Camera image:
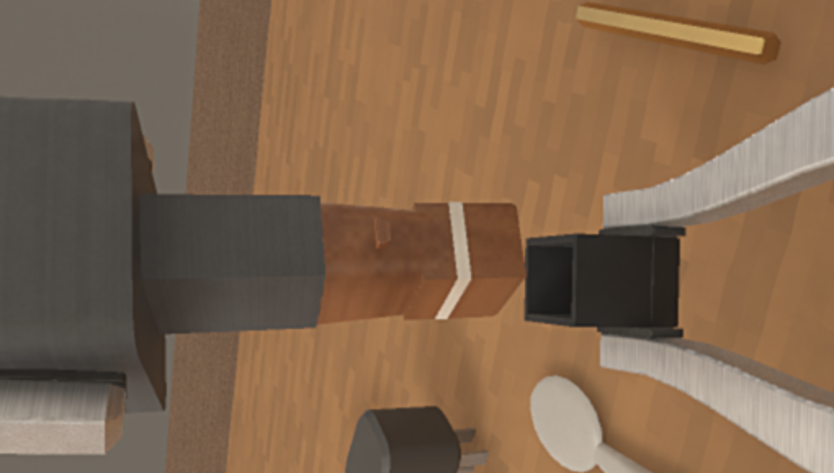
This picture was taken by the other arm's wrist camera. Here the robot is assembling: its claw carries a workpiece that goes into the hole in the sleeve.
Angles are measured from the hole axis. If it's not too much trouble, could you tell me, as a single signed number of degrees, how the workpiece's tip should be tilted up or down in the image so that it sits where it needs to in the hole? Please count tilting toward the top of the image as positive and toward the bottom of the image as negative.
-3°
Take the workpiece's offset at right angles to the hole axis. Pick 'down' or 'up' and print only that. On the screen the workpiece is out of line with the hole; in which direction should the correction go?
down
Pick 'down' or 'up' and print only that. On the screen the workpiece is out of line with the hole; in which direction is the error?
up
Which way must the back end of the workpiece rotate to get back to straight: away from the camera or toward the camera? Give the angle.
Toward the camera, 5°
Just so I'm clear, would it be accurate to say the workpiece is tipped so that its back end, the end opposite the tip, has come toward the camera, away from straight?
No
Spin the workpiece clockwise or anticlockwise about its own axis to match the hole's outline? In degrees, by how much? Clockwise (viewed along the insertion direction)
clockwise, 21°
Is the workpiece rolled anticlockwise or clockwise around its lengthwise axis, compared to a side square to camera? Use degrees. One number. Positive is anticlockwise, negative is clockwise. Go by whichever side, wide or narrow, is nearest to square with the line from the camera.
21
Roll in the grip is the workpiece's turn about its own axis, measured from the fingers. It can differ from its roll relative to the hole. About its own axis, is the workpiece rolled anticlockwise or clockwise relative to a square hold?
clockwise
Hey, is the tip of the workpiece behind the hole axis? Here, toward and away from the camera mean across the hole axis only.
no
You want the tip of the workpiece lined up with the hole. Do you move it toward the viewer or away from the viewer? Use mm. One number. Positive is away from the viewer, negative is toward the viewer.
7.9
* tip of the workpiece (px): x=506, y=262
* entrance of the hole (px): x=548, y=280
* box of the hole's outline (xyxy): [527, 242, 573, 318]
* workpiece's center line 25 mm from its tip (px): x=376, y=265
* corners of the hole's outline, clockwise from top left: x=528, y=245, x=573, y=242, x=571, y=318, x=527, y=313
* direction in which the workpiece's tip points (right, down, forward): [0.94, -0.04, 0.34]
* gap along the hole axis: 12.5 mm
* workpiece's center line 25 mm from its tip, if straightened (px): x=378, y=259
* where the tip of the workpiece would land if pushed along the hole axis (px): x=565, y=264
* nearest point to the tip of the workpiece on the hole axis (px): x=492, y=279
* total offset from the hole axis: 8.6 mm
